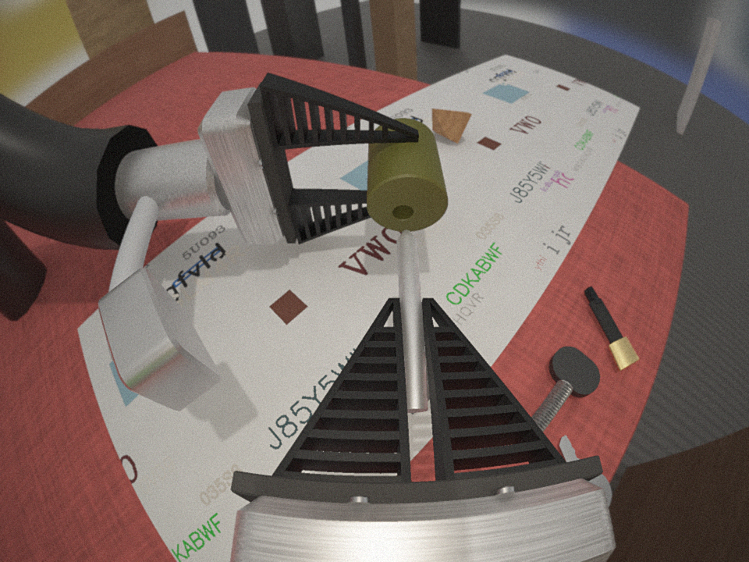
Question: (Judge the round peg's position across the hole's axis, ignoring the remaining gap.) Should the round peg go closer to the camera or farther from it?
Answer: Farther
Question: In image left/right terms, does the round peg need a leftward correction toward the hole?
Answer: Yes
